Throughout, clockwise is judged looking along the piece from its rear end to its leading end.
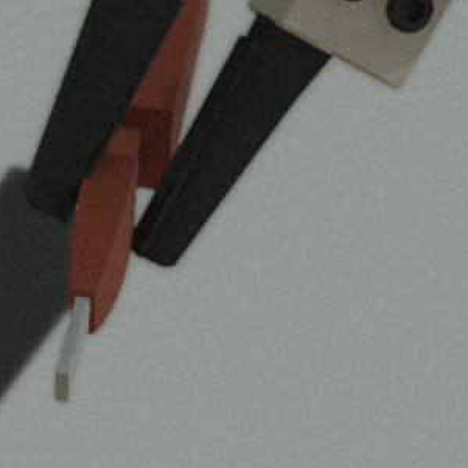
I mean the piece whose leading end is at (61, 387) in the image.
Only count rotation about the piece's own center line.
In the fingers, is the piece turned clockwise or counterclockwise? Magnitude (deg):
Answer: 32° clockwise
